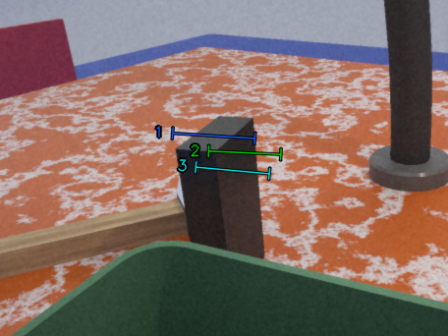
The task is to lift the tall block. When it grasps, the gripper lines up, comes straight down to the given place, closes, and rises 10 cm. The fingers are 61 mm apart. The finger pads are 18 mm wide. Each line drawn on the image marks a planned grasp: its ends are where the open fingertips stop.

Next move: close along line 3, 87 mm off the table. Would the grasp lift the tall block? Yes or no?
Yes
